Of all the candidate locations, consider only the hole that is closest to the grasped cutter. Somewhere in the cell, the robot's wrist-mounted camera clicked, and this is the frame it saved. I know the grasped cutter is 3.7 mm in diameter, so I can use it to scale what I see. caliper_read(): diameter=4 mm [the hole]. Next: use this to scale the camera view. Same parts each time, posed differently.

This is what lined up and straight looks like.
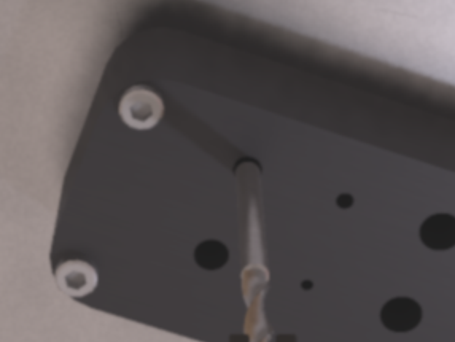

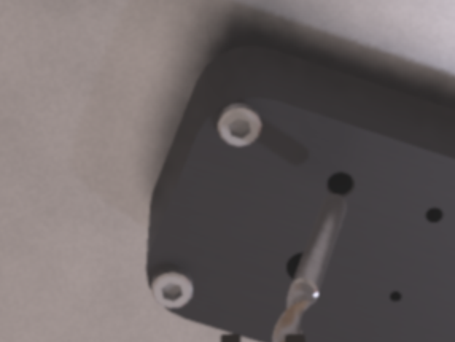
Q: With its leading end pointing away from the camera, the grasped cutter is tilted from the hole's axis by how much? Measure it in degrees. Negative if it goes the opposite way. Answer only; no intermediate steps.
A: +9
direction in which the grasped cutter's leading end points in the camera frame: [0.26, -0.19, 0.95]

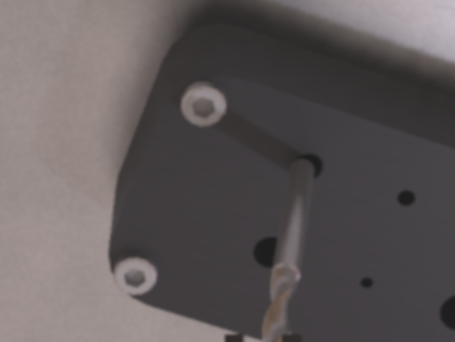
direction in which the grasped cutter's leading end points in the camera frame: [0.16, -0.32, 0.94]

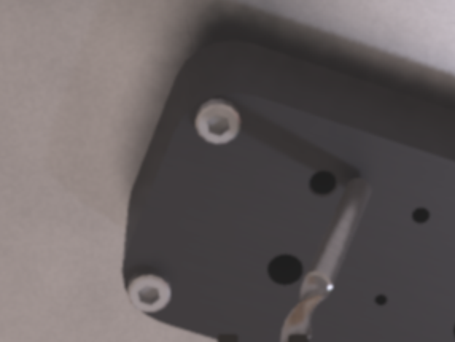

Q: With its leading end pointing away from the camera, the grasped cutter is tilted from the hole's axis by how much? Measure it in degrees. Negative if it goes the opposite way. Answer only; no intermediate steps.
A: +6
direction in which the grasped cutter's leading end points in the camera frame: [0.33, -0.26, 0.91]

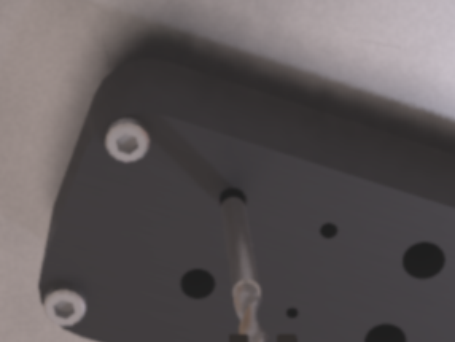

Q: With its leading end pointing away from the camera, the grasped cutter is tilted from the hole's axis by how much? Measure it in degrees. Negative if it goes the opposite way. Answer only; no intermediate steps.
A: +8
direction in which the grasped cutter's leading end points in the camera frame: [-0.04, -0.17, 0.98]

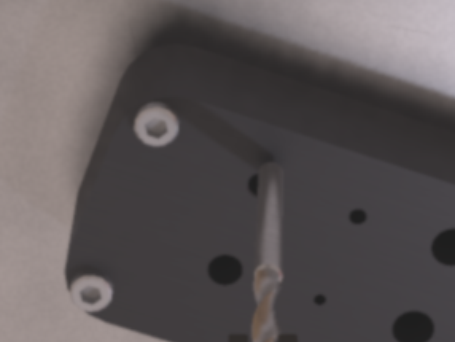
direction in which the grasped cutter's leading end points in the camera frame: [0.07, -0.30, 0.95]

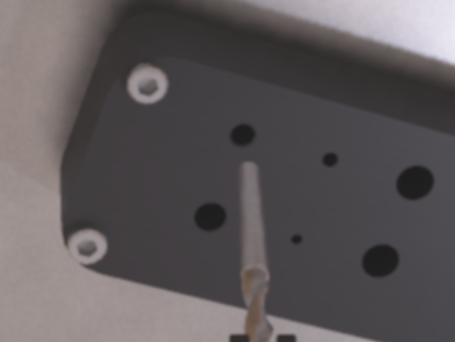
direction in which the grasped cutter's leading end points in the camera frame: [0.00, -0.30, 0.95]

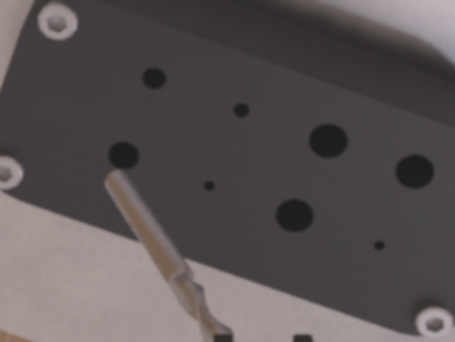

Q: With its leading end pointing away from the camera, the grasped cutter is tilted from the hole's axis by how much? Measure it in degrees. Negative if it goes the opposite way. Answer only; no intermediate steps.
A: +6
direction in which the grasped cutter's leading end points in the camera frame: [-0.37, -0.29, 0.88]
